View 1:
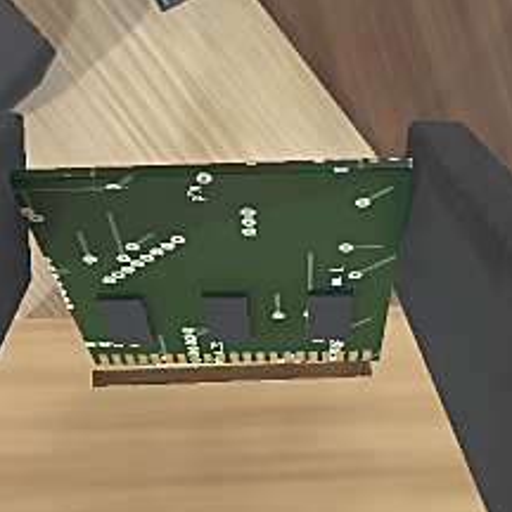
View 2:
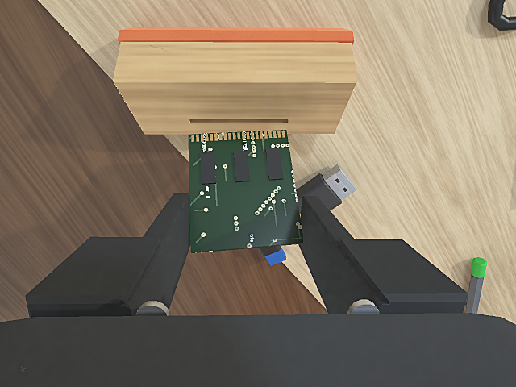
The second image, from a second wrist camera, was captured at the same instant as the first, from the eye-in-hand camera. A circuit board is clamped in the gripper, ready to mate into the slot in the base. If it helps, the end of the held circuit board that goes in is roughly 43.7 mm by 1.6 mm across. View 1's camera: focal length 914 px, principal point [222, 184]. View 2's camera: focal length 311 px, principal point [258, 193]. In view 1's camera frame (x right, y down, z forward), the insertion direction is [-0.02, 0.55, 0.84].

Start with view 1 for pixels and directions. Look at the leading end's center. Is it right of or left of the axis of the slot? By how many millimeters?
right, 0.4 mm
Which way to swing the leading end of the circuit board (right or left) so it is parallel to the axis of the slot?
left
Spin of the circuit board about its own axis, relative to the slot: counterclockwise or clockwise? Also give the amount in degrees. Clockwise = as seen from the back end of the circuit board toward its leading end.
clockwise, 3 degrees
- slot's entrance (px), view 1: [232, 372]
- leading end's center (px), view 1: [236, 358]
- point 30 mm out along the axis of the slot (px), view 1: [238, 288]
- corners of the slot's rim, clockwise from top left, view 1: [92, 369], [370, 359], [372, 375], [91, 386]
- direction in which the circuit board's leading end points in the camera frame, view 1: [0.07, 0.55, 0.83]
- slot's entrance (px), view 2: [239, 121]
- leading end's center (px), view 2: [238, 132]
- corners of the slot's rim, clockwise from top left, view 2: [188, 119], [288, 119], [288, 122], [190, 123]
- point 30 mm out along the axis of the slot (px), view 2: [238, 181]
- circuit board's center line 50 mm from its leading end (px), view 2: [247, 243]
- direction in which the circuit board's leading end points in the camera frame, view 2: [-0.10, -0.93, 0.36]
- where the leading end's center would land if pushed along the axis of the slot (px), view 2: [238, 121]
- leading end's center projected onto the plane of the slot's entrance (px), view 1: [235, 373]
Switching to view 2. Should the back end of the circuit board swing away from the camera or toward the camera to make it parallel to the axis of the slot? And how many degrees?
0 degrees
